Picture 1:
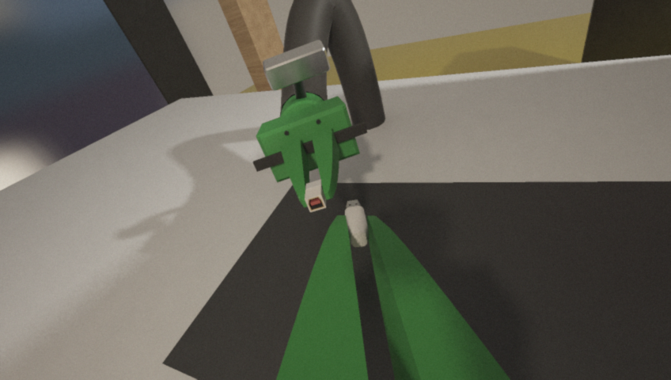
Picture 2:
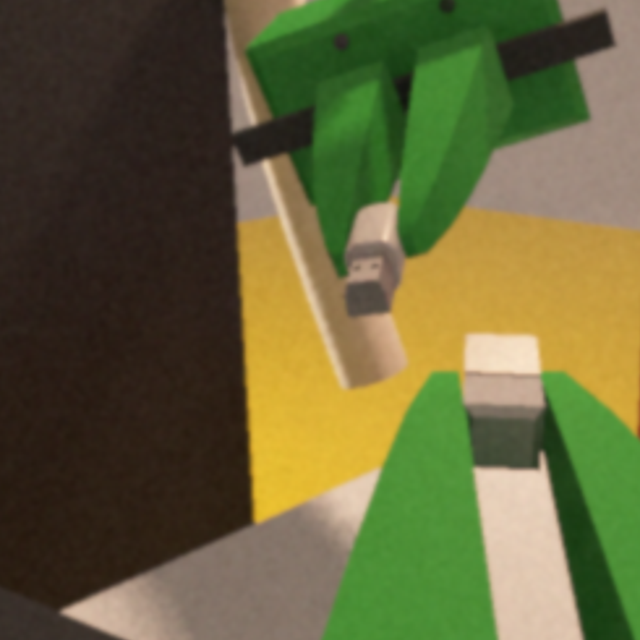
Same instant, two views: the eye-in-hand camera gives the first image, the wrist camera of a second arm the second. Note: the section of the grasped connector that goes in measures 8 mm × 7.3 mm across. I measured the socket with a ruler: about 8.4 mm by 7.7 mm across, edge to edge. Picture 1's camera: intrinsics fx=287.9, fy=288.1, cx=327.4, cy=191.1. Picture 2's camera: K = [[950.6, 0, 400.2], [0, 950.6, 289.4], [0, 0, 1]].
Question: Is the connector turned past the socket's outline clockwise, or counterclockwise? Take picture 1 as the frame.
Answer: clockwise
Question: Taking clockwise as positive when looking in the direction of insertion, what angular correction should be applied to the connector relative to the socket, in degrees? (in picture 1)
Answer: -9°
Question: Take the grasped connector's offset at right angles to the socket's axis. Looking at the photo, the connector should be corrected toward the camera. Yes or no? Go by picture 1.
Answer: No
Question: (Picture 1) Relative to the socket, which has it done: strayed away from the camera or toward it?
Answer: toward
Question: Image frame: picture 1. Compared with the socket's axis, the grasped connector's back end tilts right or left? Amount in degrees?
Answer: Left, 1°
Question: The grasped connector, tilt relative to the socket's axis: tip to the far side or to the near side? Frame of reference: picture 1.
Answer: Far side
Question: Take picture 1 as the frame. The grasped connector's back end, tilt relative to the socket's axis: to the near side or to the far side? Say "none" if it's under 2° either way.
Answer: Near side
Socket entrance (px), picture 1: (315, 203)
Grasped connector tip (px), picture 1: (353, 205)
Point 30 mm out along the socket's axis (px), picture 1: (314, 230)
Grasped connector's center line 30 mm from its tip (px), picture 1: (357, 232)
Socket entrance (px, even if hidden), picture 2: (499, 364)
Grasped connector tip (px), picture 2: (365, 298)
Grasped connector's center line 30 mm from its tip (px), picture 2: (382, 231)
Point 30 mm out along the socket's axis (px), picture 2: (497, 293)
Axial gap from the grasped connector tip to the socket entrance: 20.3 mm
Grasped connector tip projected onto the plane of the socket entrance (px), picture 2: (351, 346)
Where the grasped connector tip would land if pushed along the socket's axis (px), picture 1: (350, 189)
